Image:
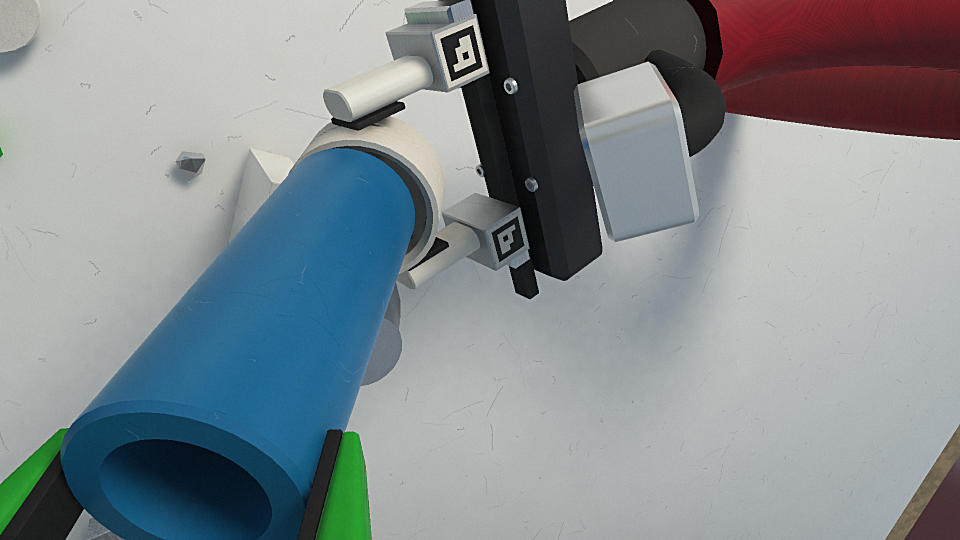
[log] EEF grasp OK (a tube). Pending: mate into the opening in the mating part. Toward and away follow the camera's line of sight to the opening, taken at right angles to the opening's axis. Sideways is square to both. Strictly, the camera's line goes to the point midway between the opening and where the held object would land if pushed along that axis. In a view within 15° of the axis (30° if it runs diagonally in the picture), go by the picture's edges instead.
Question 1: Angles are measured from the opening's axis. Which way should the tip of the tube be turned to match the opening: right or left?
Left
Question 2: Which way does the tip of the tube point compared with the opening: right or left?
Right
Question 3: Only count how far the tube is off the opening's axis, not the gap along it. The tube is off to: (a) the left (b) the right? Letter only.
a
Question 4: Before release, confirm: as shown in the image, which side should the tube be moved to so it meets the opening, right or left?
Right
